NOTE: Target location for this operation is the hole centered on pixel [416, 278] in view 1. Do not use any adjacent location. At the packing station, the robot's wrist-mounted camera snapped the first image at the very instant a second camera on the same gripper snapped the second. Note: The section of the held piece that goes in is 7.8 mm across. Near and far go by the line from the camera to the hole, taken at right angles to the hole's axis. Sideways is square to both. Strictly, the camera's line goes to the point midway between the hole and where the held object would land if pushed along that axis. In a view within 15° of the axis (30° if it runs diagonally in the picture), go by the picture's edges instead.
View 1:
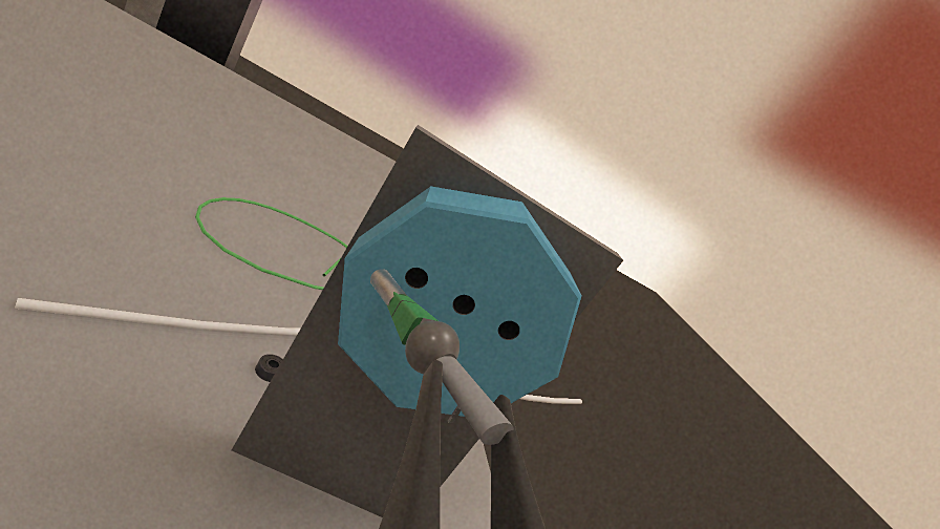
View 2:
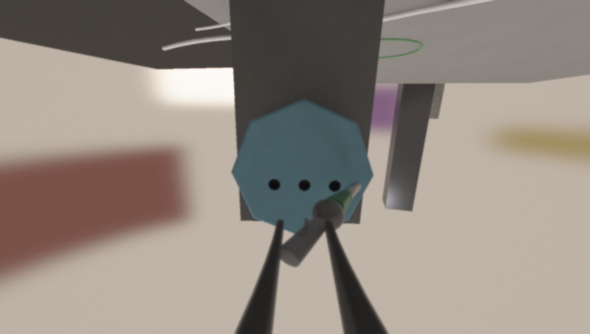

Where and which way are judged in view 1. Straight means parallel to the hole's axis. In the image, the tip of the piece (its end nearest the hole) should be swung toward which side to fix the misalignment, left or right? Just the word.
right
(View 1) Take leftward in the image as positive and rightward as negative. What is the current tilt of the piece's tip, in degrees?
34°
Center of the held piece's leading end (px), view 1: (379, 277)
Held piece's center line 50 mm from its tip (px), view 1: (443, 362)
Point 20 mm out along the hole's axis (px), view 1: (410, 300)
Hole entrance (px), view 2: (334, 186)
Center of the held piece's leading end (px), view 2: (355, 185)
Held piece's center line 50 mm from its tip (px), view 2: (321, 221)
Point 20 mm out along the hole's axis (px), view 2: (339, 197)
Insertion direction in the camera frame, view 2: [0.02, -0.27, 0.96]
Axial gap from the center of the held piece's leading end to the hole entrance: 7.7 mm
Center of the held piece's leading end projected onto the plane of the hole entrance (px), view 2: (353, 181)
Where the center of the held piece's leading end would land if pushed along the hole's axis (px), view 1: (382, 269)
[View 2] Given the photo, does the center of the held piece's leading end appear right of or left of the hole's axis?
Right
